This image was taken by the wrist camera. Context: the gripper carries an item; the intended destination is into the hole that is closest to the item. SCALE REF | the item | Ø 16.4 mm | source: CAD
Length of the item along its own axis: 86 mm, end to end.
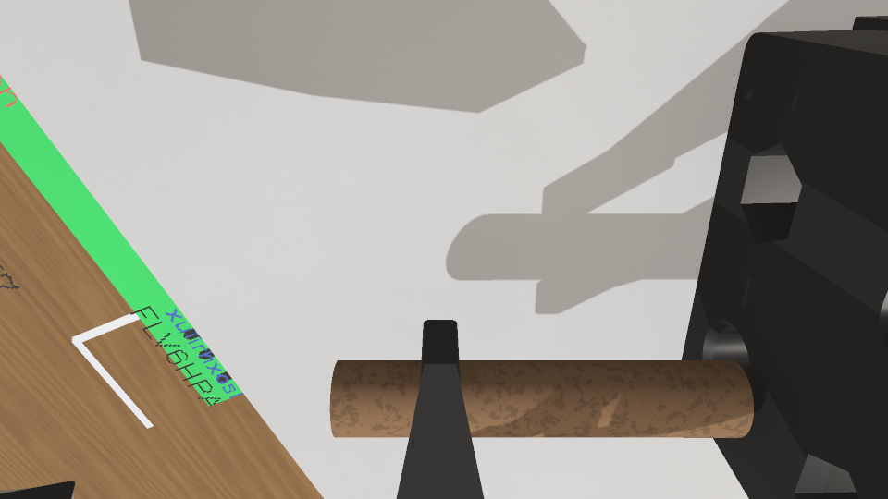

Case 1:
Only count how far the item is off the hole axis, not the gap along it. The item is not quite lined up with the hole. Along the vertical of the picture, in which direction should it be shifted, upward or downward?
Upward
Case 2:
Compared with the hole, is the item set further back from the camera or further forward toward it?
Further forward
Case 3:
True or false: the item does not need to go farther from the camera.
False
